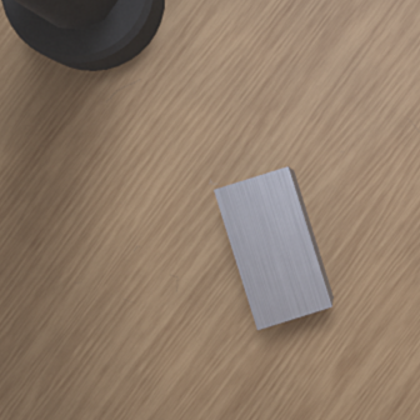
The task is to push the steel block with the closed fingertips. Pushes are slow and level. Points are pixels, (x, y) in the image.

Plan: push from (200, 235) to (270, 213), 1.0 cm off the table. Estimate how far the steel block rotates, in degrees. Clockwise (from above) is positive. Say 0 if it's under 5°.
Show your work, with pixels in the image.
In the image, it goes mostly right.
The center of mass is at (276, 246).
The push's line passes above the center of mass.
Pushing right, above the center of mass, turns it clockwise.
Answer: 36
